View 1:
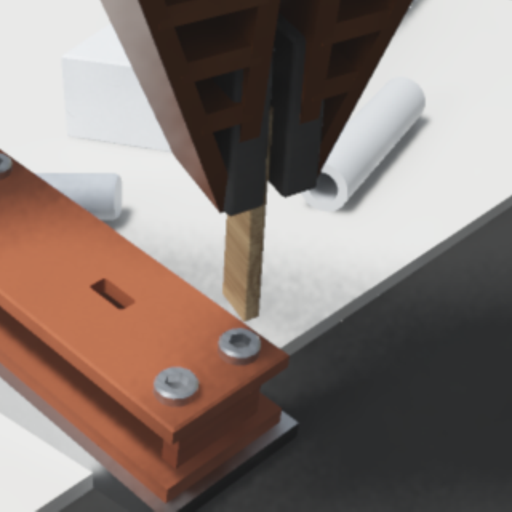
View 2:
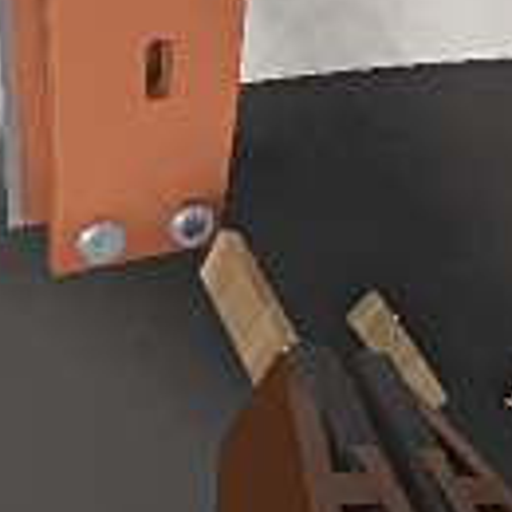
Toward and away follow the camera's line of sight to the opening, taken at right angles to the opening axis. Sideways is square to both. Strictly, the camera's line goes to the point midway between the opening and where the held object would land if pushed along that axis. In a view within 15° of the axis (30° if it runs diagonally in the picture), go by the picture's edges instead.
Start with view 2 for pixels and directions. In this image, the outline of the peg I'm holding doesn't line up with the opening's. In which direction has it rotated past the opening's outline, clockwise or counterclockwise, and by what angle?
Clockwise, 16°.
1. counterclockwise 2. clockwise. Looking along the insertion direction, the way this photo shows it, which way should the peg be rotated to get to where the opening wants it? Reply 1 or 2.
1
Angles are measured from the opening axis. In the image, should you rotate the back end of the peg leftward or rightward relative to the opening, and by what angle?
Rightward, 4°
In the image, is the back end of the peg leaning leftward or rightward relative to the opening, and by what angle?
Leftward, 4°
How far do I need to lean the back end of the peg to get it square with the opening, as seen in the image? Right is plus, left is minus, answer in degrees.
4°
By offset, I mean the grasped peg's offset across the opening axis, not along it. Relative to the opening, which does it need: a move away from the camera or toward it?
toward
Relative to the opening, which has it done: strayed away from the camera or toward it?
away
